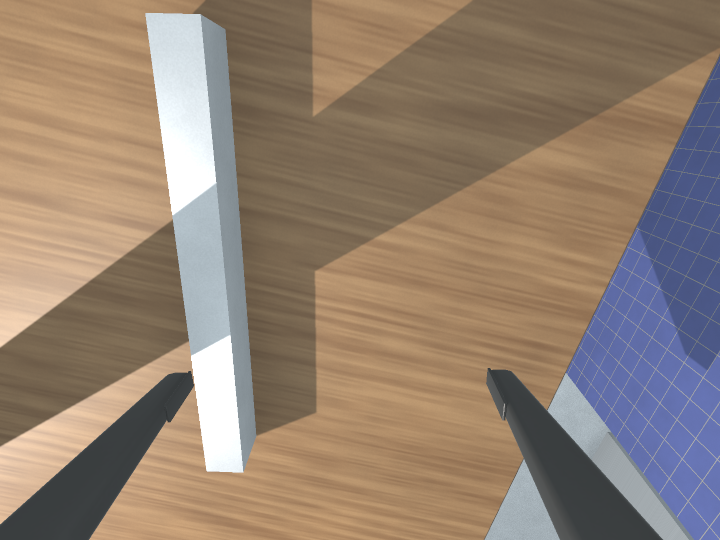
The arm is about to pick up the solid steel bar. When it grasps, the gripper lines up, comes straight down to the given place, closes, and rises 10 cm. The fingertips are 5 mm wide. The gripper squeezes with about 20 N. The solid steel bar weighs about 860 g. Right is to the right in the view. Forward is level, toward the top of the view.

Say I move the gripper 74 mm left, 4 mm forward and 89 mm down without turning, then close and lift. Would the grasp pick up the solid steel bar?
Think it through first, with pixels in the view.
Open fingertips: [113, 260] and [282, 257]
Their height above the table: 7 mm
Way in: clear.
The fingers overlap it by 19 mm from their tips.
Width at the pads: 19 mm
Once gripped, the pads press on it head-on.
Weight: about 860 g
Center of mass: [214, 277], 8 mm horizontally from the middle of where it's gripped
The pads can hold that.
Answer: Yes.

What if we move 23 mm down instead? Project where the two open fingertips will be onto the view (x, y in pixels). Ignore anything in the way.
[220, 337] and [467, 334]

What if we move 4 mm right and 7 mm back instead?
[209, 398] and [497, 396]

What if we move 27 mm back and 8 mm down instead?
[214, 434] and [470, 433]

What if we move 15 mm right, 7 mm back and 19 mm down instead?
[263, 363] and [514, 360]

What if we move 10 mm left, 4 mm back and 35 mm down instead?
[204, 329] and [430, 326]

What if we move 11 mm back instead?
[198, 411] and [482, 409]

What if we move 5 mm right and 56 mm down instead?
[259, 295] and [461, 292]
